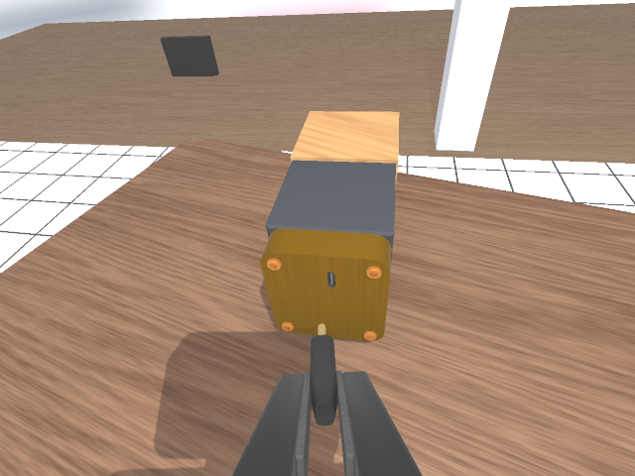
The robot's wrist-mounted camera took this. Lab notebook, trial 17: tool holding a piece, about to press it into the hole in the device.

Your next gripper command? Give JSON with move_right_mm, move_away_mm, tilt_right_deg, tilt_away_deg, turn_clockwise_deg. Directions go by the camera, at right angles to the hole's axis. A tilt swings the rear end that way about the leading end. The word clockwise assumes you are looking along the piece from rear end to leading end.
{"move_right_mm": -0.2, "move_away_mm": -4.7, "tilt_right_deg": -8, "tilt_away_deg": 19, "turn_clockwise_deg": 0}
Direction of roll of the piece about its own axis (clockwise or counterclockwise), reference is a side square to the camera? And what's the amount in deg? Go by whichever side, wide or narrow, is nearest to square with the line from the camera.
1 degree counterclockwise
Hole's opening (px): (331, 279)
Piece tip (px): (322, 333)
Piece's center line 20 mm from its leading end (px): (323, 382)
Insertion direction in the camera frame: [0.17, -0.68, 0.72]
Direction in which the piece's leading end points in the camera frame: [-0.01, -0.44, 0.90]
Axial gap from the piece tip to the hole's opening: 19.0 mm
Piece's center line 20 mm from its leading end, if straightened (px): (311, 393)
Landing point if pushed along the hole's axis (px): (330, 288)
